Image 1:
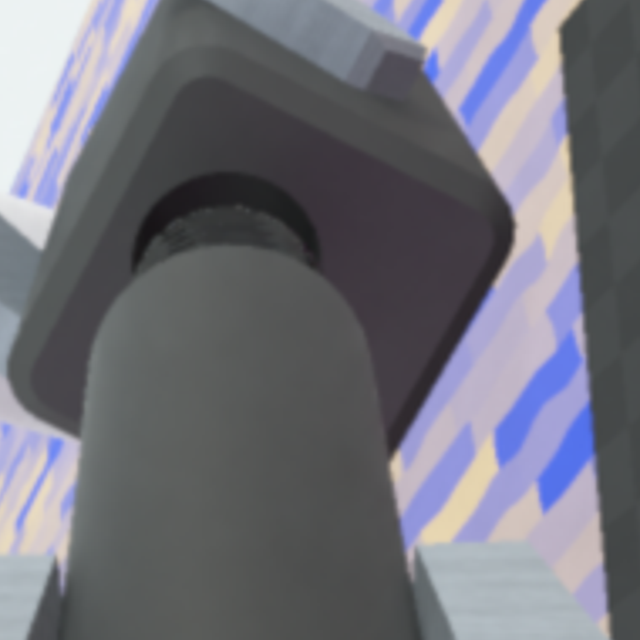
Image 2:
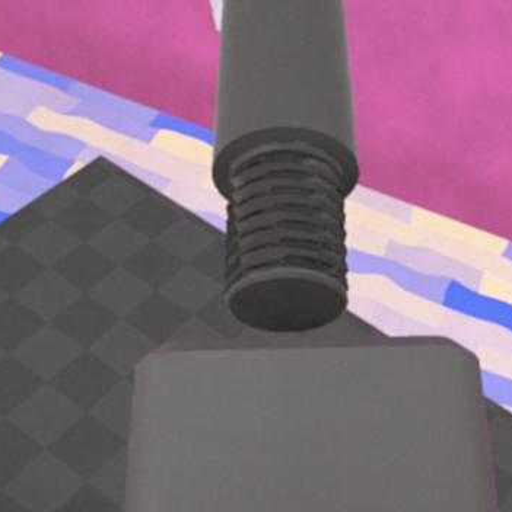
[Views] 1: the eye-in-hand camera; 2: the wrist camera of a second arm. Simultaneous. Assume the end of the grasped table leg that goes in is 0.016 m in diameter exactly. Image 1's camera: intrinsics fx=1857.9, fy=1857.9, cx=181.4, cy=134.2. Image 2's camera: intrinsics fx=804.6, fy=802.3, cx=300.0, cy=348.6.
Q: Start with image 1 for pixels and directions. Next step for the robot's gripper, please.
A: It's lined up and straight, so slide it straight in.
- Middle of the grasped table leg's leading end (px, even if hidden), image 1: [227, 297]
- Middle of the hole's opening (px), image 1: [226, 264]
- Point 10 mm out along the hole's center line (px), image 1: [227, 298]
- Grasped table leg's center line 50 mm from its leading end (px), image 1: [236, 567]
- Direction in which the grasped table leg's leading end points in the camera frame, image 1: [0.01, -0.21, 0.98]
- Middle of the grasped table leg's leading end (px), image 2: [287, 306]
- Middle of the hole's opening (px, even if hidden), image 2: [288, 377]
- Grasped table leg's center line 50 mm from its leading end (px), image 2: [283, 15]
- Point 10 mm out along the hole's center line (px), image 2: [287, 304]
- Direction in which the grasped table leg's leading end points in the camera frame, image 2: [0.02, 0.91, -0.42]
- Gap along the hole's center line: 9.6 mm
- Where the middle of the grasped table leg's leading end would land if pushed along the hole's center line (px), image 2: [288, 377]
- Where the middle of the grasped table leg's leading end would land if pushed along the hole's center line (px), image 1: [226, 264]
